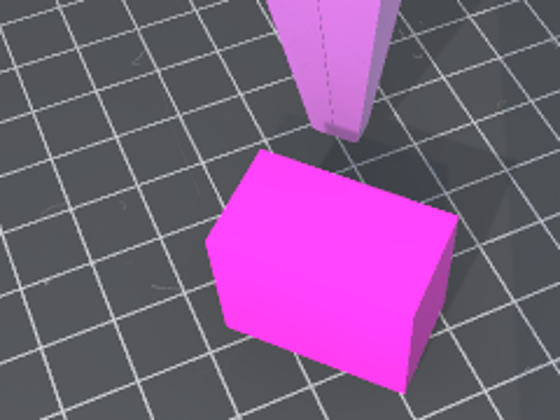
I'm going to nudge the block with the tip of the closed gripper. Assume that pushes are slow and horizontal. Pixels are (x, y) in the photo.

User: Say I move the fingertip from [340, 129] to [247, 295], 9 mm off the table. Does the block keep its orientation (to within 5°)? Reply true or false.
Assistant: false
